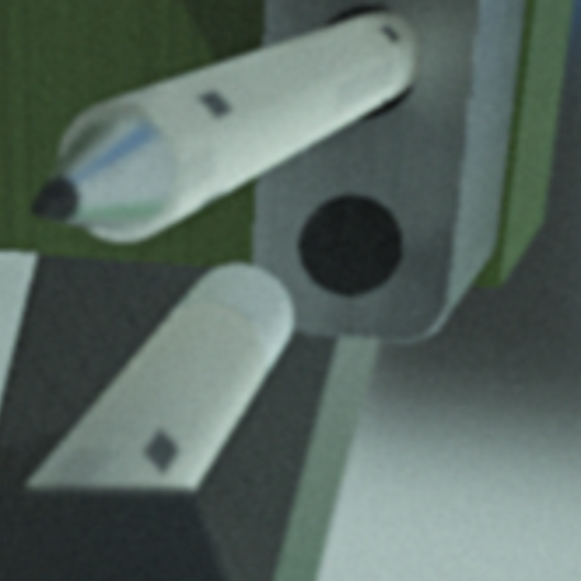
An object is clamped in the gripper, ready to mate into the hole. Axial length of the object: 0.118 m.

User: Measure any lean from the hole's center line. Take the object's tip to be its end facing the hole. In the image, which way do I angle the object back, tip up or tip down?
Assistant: Tip down
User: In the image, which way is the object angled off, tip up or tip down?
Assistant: Tip up
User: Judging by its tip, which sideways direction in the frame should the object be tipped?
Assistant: Right
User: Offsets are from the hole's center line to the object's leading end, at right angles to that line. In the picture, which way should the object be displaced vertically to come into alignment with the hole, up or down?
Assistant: Down
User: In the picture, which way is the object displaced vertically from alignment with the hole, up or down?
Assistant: Up
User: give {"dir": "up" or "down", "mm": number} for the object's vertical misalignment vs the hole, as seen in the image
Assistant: {"dir": "up", "mm": 2.9}
